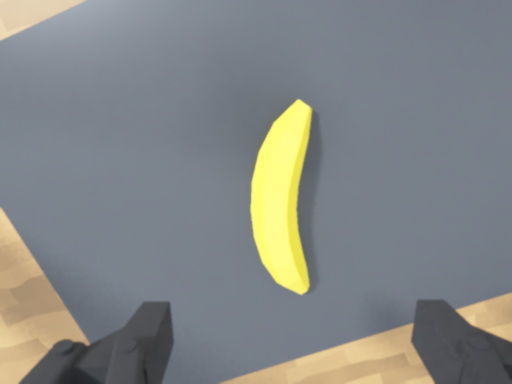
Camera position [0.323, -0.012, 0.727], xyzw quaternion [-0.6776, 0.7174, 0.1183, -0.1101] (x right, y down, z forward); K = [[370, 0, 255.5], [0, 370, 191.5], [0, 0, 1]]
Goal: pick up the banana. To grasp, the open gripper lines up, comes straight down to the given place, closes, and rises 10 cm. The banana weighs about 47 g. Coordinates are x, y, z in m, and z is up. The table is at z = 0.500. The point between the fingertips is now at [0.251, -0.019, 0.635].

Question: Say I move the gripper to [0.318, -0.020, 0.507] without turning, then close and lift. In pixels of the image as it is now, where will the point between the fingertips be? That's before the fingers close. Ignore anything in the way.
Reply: [271, 76]

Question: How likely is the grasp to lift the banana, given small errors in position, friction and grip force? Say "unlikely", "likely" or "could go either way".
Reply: unlikely
